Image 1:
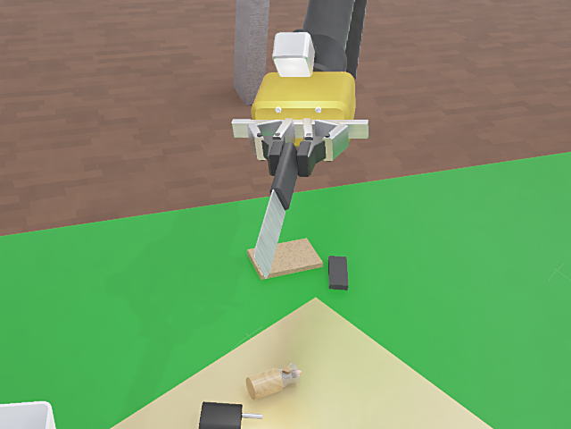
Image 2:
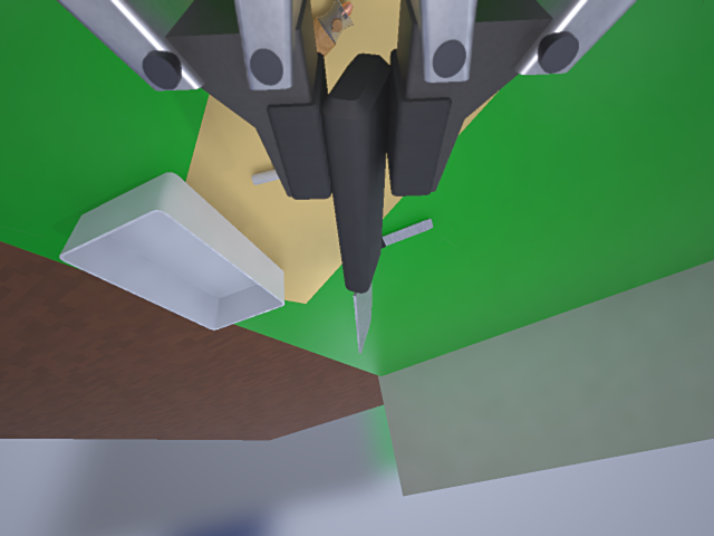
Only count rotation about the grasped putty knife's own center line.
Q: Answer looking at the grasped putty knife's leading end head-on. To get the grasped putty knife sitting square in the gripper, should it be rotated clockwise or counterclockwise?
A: Clockwise
